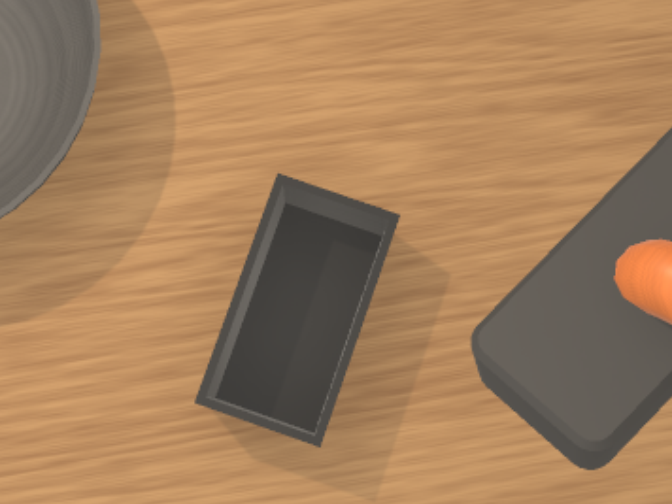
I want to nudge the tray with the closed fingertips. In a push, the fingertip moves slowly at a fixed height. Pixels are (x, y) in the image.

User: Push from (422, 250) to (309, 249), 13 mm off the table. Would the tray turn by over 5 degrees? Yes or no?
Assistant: Yes
